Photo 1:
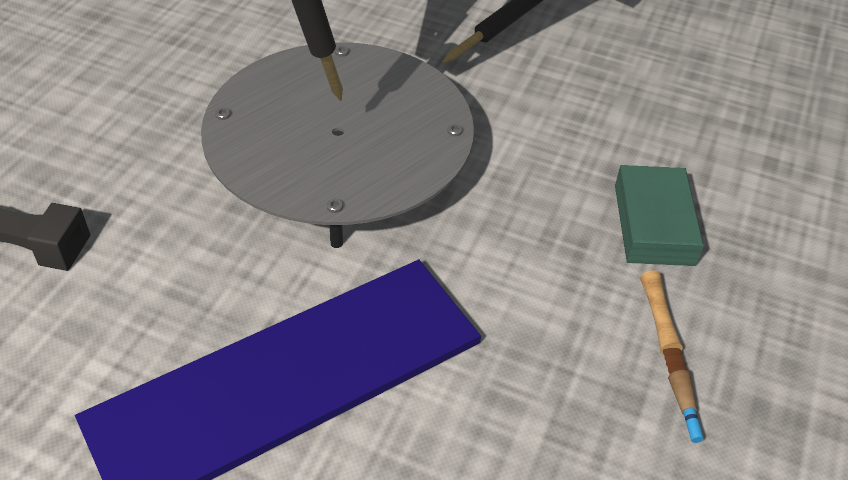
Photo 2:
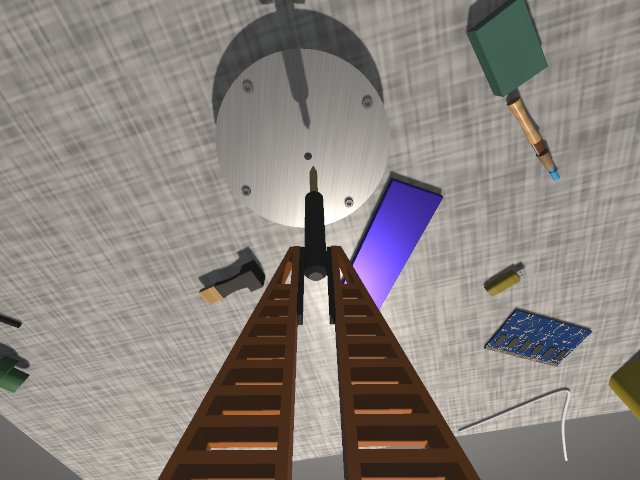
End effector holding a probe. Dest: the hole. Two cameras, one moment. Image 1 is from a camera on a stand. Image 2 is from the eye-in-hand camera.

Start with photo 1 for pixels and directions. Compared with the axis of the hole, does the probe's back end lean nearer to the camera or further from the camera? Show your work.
If it were straight, the probe would be seen about 51° from end-on
It's seen about 39° from end-on
Its back end leans 51 - 39 = 12° nearer to the camera, so its leading end points further from the camera
=> nearer

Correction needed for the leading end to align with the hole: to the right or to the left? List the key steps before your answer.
Leading end at [340, 100], hole at [338, 131]
Gap along the axis ≈ 18.8 mm
Pushed straight in, it lands at [342, 136]
Its miss has a component of 4.0 px to the right
Scale that way ≈ 2.47 px/mm
Offset = 4.0 / 2.47 = 1.6 mm
=> left

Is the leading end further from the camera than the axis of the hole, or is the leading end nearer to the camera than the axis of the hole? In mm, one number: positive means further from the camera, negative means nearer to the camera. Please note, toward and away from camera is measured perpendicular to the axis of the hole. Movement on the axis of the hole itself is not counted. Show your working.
Photo 1: leading end at [340, 100], hole at [338, 131]
Photo 2: leading end at [313, 166], hole at [308, 156]
Let g be the gap along the axis, d the offset away from photo 1's camera, and s the offset to the right in photo 1
s ≈ 1.6 mm
In photo 1 it looks 12.1 mm out along the axis: 0.75 g + 0.66 d = 12.1
In photo 2 it looks 5.5 mm out along the axis: 0.25 g - 0.65 d - 0.72 s = 5.5
Solving: g = 18.8 mm, d = -3.0 mm
=> -3.0
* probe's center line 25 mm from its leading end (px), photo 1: [326, 58]
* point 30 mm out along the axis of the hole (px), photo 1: [335, 72]
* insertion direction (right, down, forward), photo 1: [-0.04, 0.67, 0.74]
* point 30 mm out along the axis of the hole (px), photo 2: [307, 169]
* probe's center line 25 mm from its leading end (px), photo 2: [313, 191]
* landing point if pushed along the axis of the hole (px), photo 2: [313, 157]
